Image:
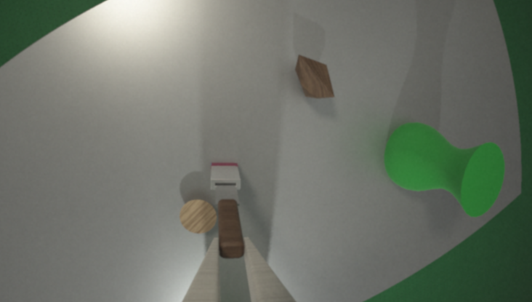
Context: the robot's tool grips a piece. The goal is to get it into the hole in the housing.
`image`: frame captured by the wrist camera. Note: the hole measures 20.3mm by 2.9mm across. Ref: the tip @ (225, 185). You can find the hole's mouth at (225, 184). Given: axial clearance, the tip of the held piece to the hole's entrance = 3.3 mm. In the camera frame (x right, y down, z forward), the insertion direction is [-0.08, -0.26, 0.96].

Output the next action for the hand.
It's lined up and straight, so guide it straight in.
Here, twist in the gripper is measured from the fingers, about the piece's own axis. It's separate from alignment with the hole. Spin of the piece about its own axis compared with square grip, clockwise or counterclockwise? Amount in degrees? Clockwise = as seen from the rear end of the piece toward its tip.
0°
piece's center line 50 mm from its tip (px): (227, 209)
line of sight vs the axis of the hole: 21°
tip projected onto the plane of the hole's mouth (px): (225, 184)
